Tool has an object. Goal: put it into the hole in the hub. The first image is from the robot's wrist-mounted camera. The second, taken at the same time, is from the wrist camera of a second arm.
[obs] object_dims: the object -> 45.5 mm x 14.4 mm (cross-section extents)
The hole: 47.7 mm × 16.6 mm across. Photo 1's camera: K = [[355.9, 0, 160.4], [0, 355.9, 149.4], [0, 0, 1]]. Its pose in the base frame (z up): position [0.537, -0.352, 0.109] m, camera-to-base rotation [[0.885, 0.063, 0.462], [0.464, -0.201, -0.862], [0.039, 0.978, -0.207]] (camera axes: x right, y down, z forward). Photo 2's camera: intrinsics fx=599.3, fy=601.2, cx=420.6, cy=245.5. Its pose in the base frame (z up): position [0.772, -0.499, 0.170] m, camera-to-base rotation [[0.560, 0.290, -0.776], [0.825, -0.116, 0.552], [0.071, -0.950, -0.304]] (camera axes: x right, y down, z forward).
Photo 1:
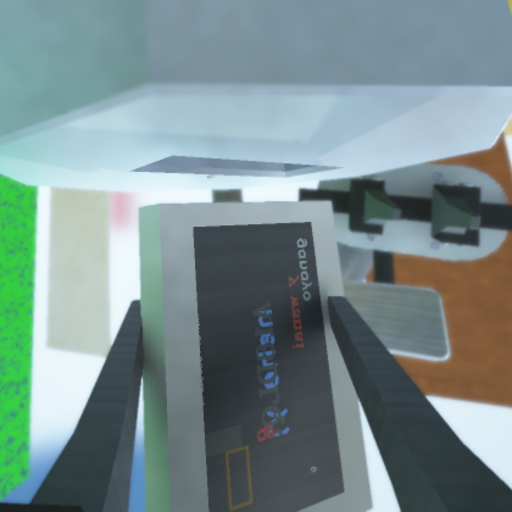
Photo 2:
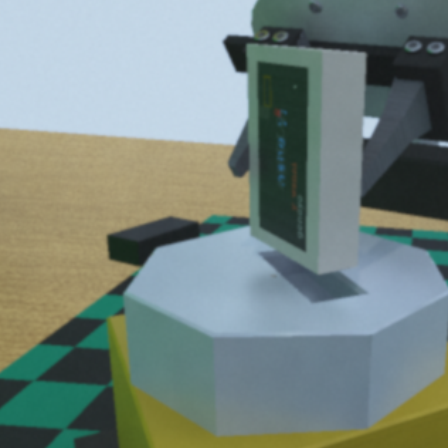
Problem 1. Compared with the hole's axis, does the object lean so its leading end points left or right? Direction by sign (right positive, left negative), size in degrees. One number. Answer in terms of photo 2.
0.0
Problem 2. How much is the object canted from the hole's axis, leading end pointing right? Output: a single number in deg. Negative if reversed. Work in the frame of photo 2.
0.0
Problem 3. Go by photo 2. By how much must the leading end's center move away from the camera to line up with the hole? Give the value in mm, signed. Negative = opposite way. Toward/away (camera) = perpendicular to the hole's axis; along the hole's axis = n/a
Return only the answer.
1
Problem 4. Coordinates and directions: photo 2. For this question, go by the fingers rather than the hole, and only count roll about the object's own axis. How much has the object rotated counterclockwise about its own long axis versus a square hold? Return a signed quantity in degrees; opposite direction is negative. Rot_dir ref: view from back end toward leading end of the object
-27.9
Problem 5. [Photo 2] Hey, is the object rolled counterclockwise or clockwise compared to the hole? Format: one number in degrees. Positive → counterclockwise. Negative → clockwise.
7.9
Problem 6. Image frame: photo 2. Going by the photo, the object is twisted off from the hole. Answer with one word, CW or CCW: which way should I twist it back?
CW
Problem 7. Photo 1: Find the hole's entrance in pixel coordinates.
(242, 169)
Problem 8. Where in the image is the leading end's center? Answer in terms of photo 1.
(236, 203)
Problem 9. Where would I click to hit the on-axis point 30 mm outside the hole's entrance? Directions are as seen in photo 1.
(253, 302)
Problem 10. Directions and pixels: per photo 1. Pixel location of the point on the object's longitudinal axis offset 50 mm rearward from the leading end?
(255, 439)
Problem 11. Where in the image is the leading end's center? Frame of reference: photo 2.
(300, 250)
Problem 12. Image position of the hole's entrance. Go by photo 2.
(309, 271)
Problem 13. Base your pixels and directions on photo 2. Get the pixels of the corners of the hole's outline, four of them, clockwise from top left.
(262, 253), (304, 248), (363, 292), (314, 300)
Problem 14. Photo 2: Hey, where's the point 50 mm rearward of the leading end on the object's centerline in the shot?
(302, 97)
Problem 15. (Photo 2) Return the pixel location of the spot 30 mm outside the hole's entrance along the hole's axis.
(310, 185)
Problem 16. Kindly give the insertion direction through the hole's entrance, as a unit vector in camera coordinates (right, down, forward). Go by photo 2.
[-0.07, 0.95, 0.30]
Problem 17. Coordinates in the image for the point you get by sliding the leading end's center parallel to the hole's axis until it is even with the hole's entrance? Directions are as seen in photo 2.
(300, 272)
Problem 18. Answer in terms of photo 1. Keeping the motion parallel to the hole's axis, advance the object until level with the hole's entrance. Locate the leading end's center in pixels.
(233, 171)
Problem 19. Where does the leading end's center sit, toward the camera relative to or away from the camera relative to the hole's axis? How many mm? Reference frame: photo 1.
Away, 2 mm
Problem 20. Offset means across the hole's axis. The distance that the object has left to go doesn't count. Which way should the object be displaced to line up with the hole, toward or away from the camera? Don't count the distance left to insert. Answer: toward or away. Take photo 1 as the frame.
toward
